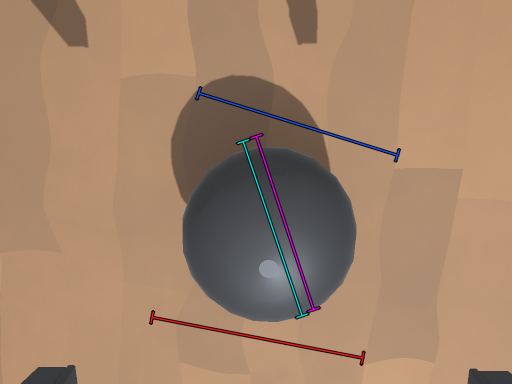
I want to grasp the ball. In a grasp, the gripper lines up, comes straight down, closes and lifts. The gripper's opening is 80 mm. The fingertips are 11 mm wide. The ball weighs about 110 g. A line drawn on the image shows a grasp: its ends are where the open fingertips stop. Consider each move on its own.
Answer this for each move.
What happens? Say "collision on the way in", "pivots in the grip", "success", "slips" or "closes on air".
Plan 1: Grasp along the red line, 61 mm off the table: closes on air
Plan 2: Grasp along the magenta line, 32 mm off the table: success
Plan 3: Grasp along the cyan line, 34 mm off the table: success
